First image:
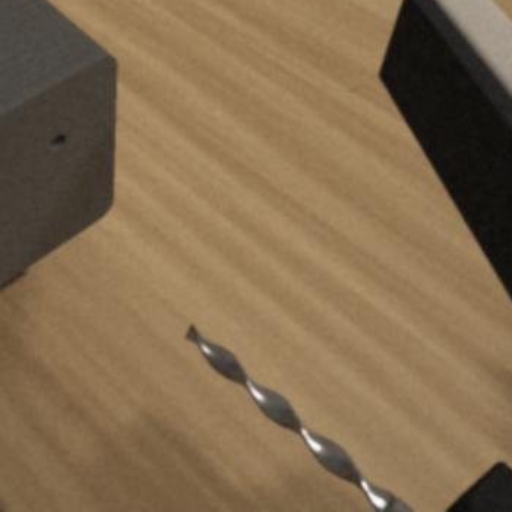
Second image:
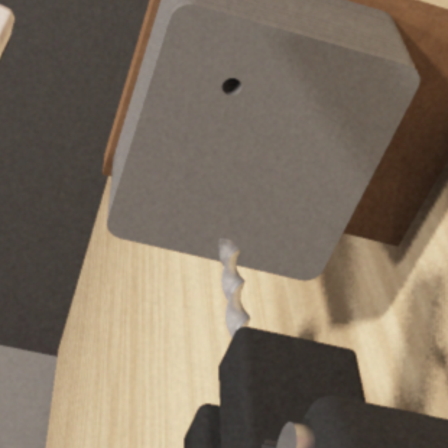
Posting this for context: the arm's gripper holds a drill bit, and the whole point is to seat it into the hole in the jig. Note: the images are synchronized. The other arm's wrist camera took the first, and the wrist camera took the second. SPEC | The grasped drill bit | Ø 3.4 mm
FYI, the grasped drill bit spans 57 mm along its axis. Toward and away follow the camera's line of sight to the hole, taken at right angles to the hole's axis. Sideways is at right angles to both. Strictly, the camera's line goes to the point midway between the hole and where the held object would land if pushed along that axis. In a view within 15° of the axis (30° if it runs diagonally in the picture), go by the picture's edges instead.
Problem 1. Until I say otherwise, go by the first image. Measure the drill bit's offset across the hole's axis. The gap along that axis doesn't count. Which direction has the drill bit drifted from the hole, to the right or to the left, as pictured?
It has drifted to the left.

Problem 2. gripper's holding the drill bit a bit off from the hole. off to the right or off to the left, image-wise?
to the left

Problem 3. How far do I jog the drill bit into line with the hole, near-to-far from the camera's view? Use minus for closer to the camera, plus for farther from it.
+2.9 mm

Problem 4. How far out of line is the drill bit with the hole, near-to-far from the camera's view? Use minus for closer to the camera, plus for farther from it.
-2.9 mm

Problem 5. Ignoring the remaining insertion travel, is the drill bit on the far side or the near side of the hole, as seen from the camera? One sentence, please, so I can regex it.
It is on the near side.

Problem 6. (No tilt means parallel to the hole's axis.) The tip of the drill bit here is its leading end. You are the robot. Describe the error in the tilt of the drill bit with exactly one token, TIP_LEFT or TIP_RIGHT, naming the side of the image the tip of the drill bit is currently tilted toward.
TIP_LEFT

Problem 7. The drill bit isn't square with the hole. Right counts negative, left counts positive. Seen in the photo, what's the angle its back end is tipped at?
-6°

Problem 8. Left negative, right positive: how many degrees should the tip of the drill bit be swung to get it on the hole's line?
6°
